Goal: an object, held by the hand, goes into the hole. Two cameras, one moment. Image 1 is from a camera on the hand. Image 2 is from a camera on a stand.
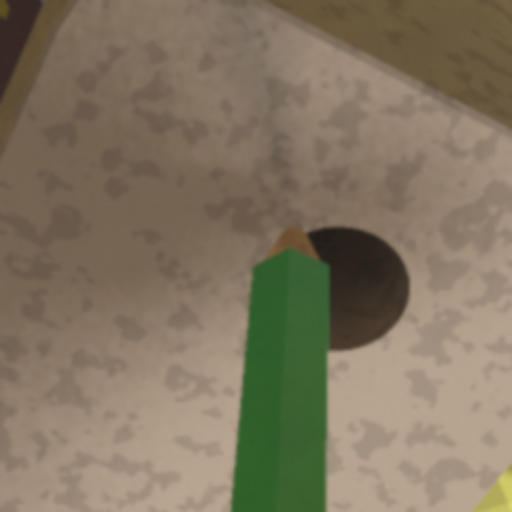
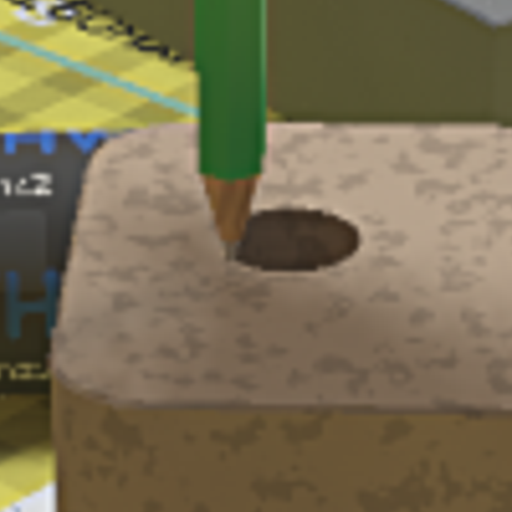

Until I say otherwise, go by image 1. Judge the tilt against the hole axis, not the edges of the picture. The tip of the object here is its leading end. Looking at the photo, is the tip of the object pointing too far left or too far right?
It's pointing too far right.

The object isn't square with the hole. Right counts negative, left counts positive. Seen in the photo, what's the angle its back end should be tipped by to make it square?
-2°

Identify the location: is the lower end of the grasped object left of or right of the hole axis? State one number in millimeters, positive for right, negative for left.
-4.4

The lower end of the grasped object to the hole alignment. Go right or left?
Right

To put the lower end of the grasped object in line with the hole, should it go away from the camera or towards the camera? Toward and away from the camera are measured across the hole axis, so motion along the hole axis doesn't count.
Away

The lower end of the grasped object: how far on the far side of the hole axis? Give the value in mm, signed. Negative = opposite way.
-10.0
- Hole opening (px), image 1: [336, 291]
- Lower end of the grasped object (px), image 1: [294, 222]
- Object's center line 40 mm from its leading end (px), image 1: [282, 457]
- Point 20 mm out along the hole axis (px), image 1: [342, 397]
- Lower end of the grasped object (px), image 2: [230, 260]
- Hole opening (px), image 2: [290, 239]
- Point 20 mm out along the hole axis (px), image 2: [288, 84]
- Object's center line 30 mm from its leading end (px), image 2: [230, 25]
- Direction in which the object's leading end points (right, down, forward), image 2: [0.02, 0.90, 0.43]
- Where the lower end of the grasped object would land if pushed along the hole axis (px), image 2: [230, 273]
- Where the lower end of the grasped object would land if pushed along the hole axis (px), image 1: [294, 214]

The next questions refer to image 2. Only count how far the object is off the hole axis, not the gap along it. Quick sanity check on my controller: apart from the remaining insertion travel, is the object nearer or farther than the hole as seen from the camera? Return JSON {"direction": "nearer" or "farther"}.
{"direction": "nearer"}

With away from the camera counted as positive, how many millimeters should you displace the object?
8.5 mm

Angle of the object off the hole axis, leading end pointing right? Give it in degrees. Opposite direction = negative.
-1
